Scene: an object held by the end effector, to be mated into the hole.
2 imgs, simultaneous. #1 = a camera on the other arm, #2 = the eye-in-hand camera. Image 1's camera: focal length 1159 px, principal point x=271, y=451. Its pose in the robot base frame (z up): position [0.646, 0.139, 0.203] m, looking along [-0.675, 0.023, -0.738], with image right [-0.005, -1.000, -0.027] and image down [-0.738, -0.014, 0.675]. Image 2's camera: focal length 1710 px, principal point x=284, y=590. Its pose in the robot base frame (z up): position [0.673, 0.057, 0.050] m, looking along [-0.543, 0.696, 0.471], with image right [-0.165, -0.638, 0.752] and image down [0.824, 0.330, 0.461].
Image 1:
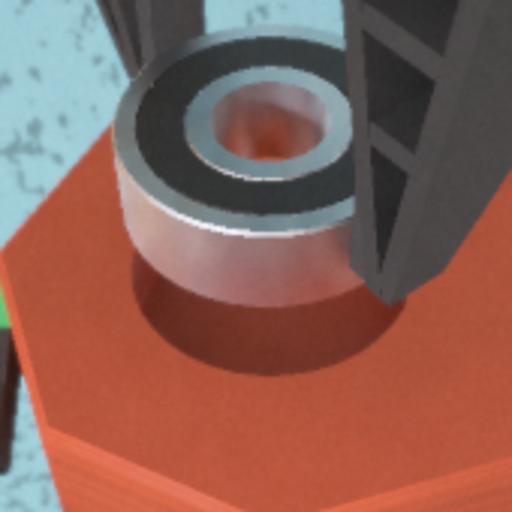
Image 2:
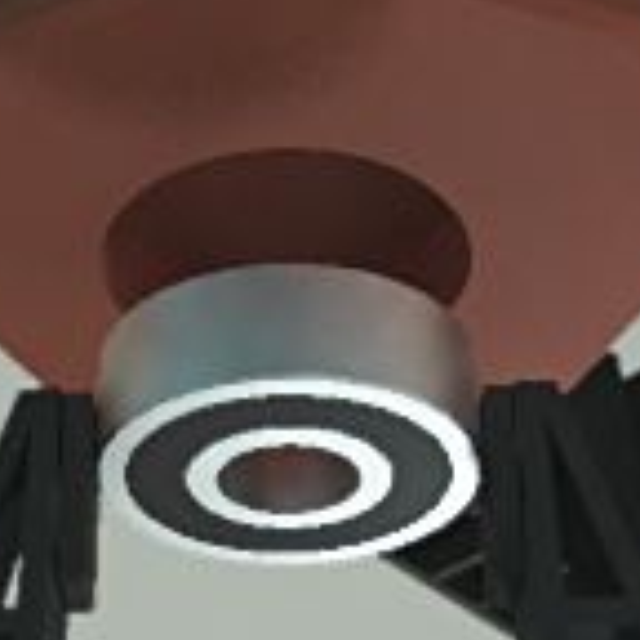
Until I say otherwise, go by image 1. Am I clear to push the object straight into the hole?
Yes. It's lined up and straight, so guide it straight in.
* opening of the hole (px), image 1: x=271, y=264
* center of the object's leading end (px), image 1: x=270, y=195
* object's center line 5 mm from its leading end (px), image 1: x=270, y=154
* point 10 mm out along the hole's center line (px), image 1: x=270, y=192
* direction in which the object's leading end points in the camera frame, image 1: [0.01, 0.56, 0.83]
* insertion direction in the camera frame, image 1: [0.01, 0.56, 0.83]
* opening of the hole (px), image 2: x=286, y=270
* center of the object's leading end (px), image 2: x=287, y=375
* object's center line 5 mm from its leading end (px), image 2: x=288, y=433
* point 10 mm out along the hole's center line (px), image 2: x=287, y=379
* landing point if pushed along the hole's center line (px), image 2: x=286, y=270
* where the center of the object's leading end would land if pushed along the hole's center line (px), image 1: x=271, y=264
